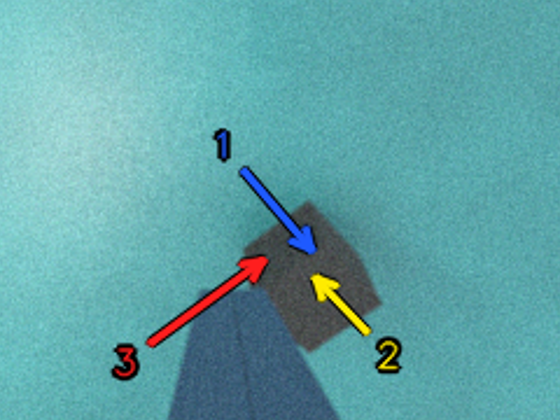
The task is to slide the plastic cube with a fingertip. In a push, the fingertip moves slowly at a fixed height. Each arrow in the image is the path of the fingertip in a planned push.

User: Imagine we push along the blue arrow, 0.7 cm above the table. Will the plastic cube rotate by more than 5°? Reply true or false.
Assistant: true
